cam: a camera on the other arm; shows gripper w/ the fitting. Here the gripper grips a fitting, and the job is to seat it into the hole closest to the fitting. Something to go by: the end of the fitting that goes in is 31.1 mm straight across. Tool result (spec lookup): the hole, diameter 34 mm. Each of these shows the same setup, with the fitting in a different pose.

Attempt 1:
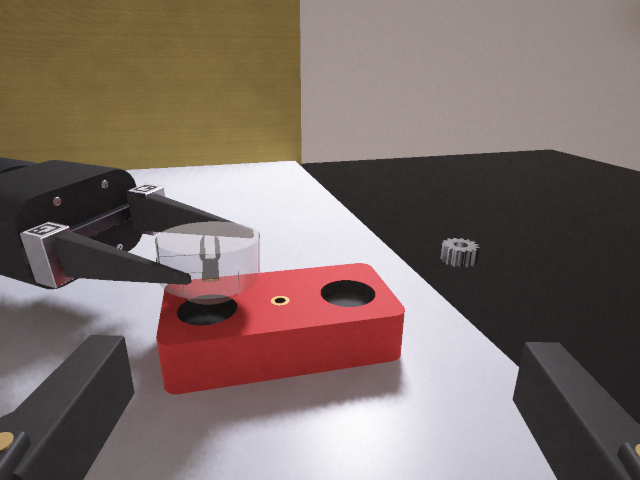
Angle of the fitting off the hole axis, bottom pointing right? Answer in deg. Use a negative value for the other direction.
-2
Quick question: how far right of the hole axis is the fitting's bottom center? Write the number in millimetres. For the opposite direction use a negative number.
3.5
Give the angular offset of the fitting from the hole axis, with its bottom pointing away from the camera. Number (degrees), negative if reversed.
-3
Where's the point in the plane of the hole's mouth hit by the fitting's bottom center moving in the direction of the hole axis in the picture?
[213, 306]

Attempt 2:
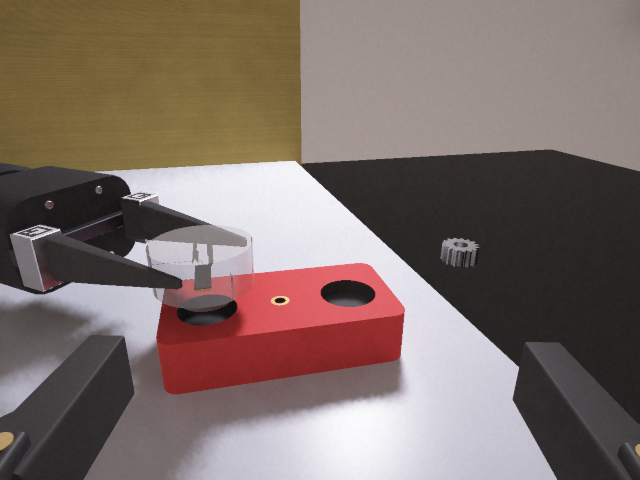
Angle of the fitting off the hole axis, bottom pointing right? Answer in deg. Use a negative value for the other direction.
0
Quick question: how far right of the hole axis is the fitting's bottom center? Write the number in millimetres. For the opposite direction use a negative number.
0.0
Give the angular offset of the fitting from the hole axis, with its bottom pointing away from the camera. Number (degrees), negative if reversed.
0
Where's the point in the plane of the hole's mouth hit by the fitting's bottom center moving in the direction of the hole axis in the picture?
[207, 308]

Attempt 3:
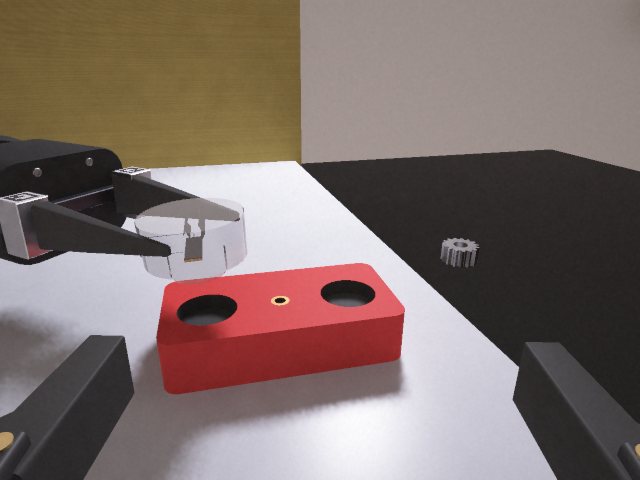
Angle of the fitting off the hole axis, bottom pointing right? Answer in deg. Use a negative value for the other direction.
2
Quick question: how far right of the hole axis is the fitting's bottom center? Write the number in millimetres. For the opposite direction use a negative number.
-2.2
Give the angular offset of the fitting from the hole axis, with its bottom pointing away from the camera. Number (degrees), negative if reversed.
0
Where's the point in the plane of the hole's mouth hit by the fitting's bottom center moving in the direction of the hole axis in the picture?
[203, 308]

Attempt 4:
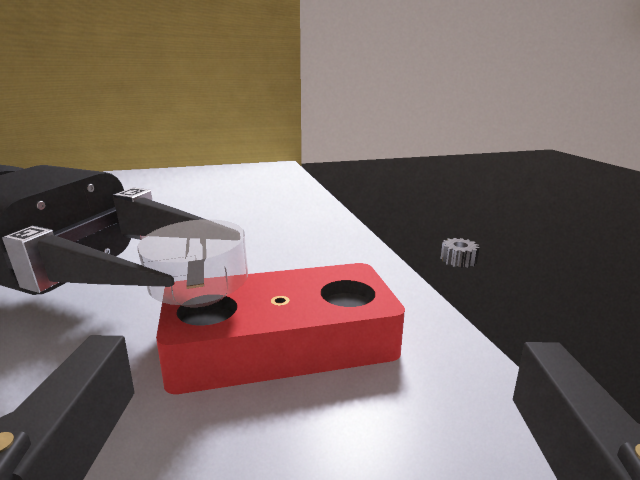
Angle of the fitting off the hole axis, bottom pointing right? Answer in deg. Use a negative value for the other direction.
3
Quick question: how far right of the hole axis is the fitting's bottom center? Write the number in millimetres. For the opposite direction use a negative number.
-2.4
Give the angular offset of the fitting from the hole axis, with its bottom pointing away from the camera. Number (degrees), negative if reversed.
1
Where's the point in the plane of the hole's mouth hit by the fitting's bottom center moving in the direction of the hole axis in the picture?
[202, 307]
